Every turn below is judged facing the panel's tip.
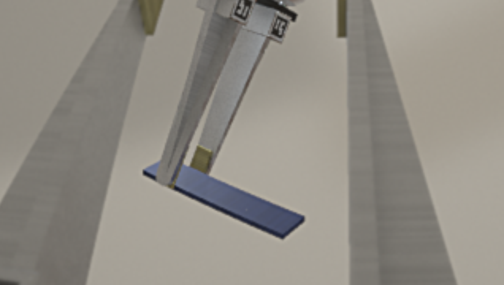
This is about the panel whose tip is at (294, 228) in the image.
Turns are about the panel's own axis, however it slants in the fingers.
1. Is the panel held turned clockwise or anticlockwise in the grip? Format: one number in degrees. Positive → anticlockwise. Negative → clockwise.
29.4
